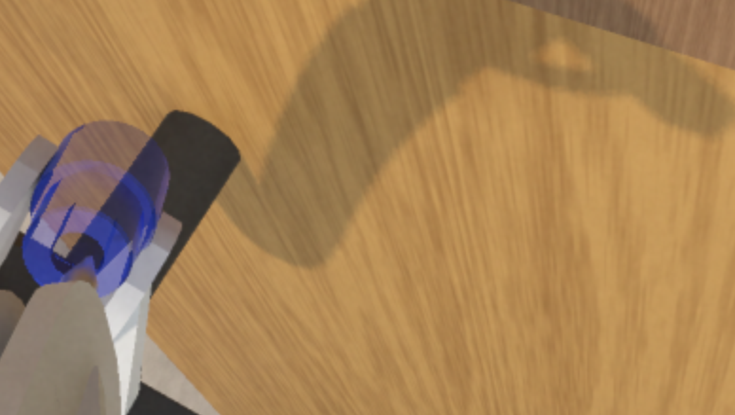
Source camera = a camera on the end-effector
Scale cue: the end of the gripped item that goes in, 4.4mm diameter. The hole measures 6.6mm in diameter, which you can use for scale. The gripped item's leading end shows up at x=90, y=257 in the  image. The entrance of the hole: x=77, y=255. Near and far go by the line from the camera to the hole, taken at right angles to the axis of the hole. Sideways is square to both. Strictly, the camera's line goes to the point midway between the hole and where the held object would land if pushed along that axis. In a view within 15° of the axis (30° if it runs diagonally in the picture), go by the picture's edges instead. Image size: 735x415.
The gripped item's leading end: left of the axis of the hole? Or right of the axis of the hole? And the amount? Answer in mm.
right, 1.5 mm

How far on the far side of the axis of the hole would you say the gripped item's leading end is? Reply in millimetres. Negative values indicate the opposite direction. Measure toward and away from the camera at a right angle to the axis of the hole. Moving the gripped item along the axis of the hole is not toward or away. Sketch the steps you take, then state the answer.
Tip at x=90, y=257, hole at x=77, y=255
Gap along the axis ≈ 2.8 mm
Pushed straight in, it lands at x=94, y=246
Its miss has a component of 14.9 px towards the camera
Scale that way ≈ 7.01 px/mm
Offset = 14.9 / 7.01 = 2.1 mm
Answer: -2.1
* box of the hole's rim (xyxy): [50, 232, 104, 278]
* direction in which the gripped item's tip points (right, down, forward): [-0.06, -0.43, 0.90]
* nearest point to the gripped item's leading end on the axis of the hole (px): x=72, y=267
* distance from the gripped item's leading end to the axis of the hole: 2.6 mm
